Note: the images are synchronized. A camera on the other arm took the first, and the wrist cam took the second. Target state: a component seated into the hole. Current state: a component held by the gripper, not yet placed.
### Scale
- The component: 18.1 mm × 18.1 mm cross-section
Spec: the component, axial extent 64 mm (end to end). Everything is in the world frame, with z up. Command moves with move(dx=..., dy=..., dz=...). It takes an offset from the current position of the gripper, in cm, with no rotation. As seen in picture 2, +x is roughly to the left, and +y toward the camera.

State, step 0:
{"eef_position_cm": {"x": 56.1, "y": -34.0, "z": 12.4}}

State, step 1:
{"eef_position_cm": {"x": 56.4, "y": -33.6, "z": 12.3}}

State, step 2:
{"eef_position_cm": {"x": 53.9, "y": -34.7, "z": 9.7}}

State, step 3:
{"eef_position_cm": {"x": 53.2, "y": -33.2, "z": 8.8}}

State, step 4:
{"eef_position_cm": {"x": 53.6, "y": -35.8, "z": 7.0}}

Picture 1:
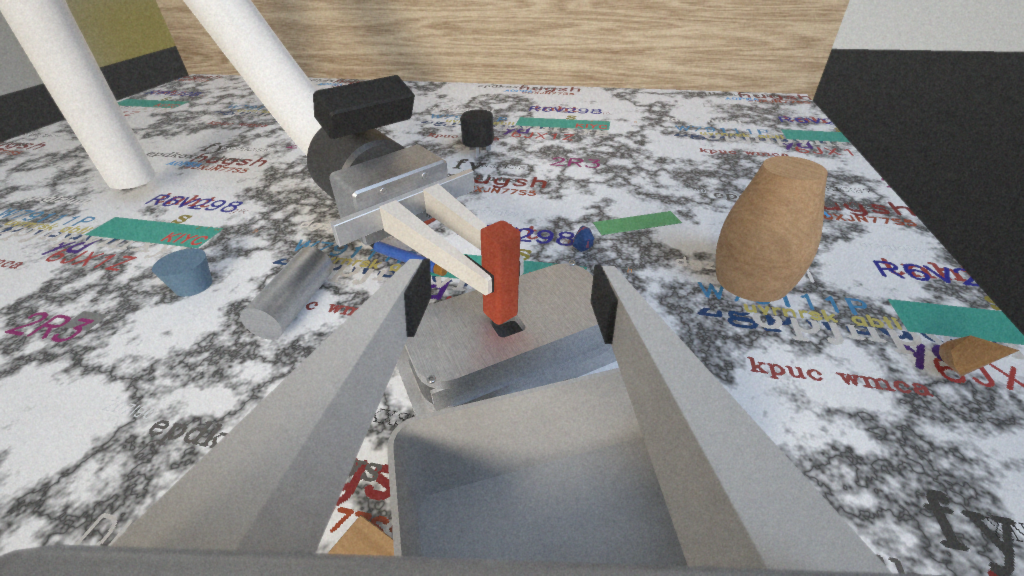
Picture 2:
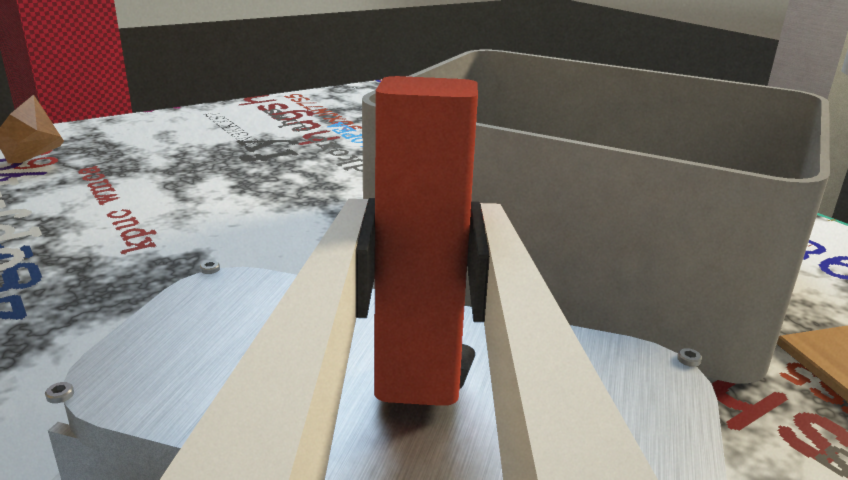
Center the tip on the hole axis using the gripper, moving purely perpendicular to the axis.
move(dx=-0.3, dy=-1.0, dz=0.0)
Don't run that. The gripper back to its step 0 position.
move(dx=2.5, dy=1.8, dz=5.4)
